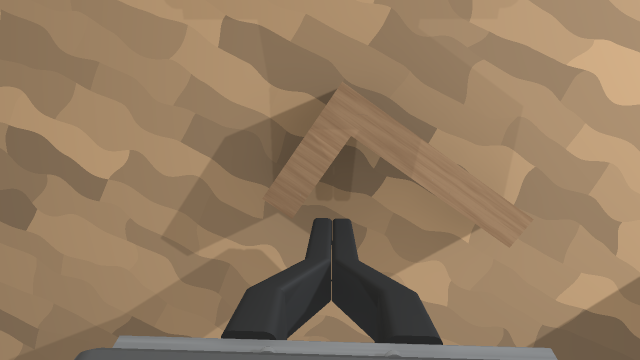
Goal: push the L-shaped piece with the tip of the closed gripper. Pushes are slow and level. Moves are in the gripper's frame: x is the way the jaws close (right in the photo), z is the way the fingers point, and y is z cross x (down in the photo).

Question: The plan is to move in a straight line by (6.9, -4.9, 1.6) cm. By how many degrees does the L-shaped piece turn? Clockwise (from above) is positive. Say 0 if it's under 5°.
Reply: -39
